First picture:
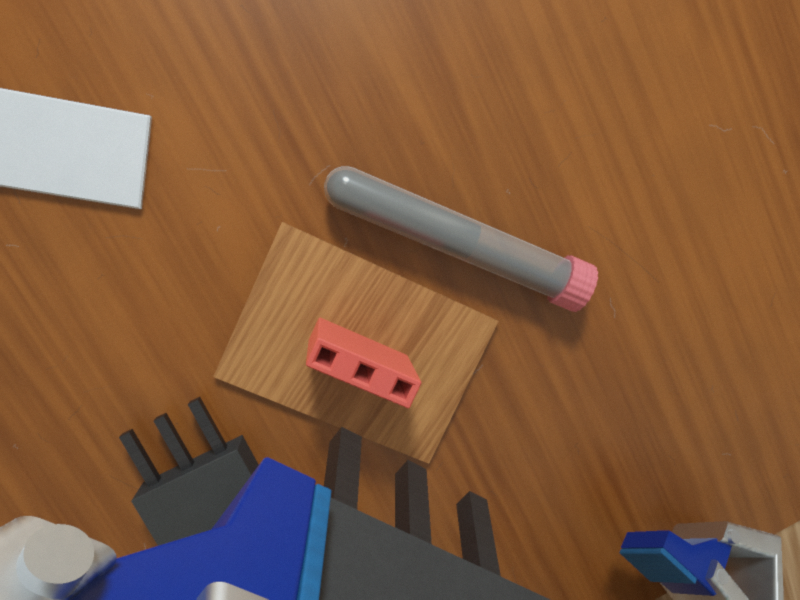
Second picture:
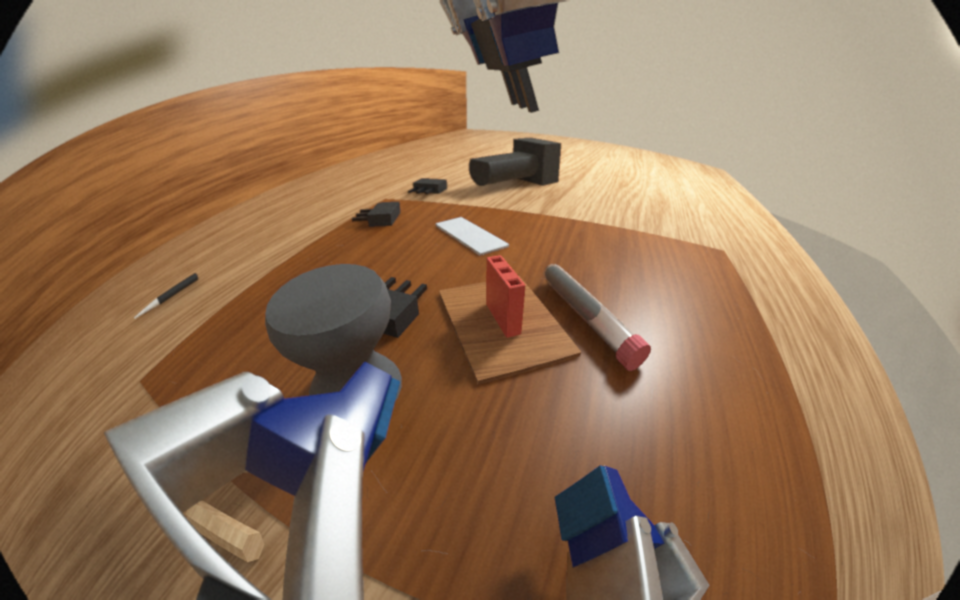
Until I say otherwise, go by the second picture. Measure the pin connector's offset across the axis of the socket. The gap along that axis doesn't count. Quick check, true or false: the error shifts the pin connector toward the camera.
False
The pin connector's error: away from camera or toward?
Away from the camera.
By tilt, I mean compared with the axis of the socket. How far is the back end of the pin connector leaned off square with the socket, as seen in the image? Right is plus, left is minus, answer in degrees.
-16.6°
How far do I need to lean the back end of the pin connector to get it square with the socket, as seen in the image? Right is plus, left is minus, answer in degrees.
16.6°
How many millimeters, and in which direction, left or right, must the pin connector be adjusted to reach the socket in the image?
6.4 mm, left
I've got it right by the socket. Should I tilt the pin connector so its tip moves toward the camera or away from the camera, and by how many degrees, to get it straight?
Tip toward the camera, 10.9°
